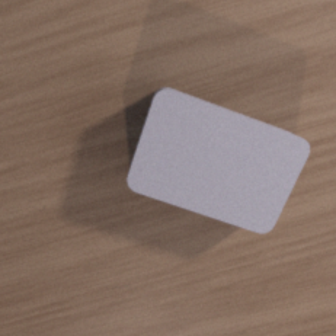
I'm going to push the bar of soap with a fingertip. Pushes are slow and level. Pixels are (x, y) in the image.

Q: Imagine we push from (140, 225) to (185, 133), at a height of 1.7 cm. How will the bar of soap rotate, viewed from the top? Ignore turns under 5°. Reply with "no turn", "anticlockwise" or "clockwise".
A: clockwise
